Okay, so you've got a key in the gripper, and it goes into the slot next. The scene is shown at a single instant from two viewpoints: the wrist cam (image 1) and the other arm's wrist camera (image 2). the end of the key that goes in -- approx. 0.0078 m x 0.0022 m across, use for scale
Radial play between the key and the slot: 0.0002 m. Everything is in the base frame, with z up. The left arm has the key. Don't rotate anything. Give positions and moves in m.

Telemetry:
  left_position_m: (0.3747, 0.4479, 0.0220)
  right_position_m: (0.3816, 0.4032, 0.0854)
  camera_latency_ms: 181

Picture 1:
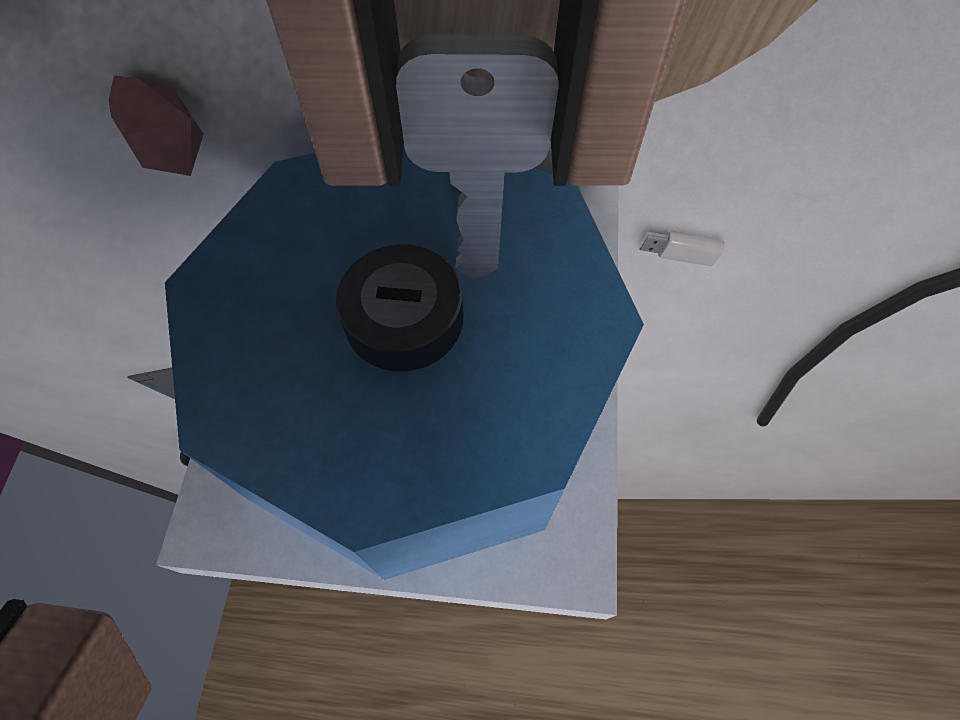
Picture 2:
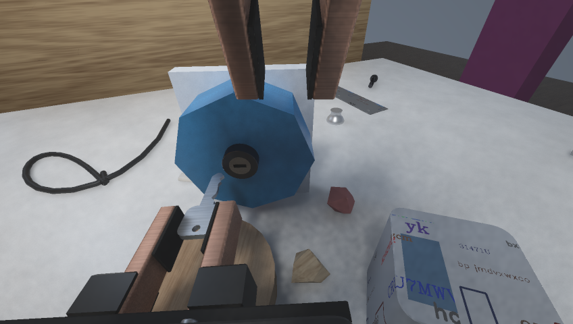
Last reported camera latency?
181 ms
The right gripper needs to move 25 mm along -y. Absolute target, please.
(0.3816, 0.3782, 0.0854)
